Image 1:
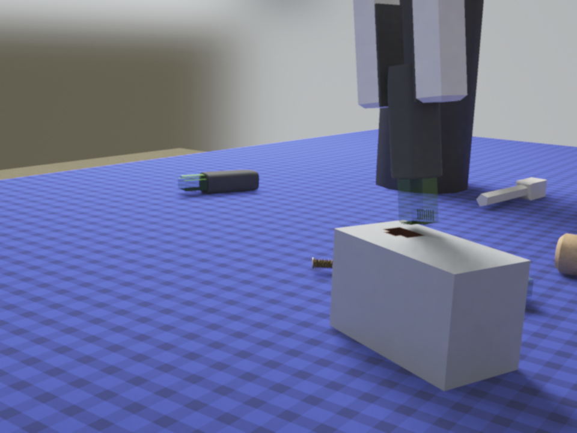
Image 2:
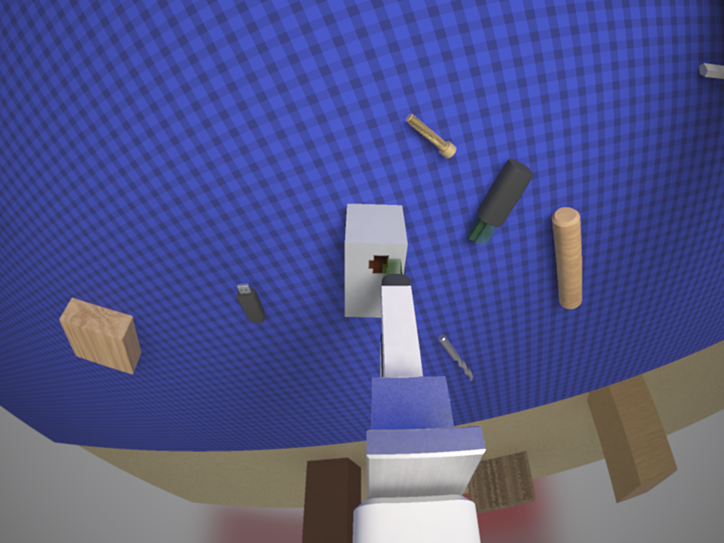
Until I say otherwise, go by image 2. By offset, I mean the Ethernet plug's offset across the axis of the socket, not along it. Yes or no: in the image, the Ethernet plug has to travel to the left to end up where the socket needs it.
Yes
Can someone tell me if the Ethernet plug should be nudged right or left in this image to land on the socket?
It should be nudged left.
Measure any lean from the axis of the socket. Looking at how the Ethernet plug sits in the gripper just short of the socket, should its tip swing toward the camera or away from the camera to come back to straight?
Its tip should swing 8° toward the camera.
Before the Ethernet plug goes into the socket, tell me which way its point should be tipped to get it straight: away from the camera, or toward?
Toward
